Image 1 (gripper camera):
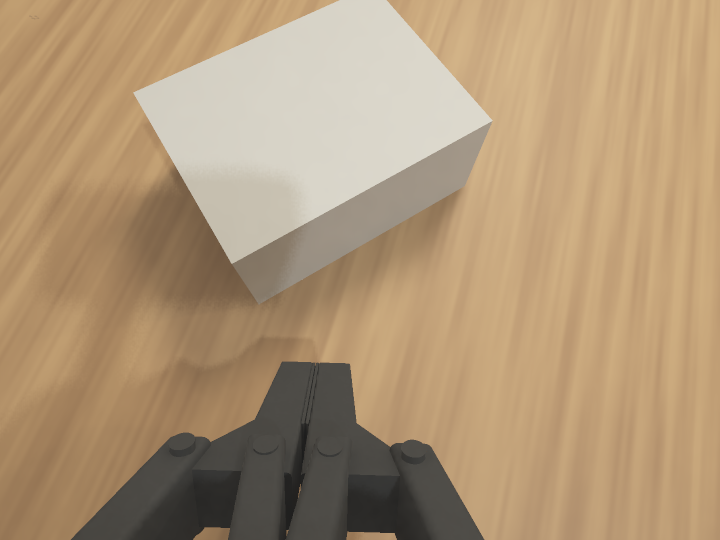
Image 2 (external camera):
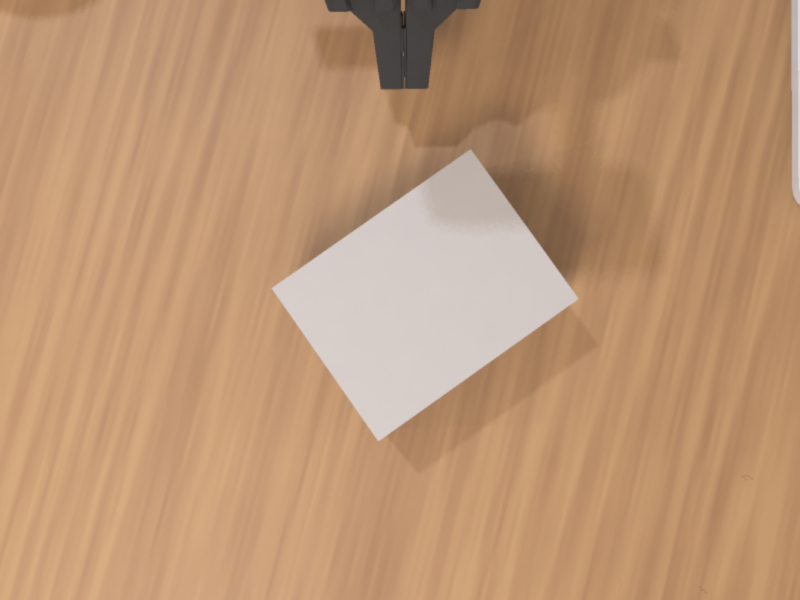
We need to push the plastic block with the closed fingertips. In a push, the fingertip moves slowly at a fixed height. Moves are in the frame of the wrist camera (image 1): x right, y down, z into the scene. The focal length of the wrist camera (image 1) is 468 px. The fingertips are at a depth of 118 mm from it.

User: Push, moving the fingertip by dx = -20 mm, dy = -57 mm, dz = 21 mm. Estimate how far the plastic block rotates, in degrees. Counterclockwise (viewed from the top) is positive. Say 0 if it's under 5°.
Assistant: -28
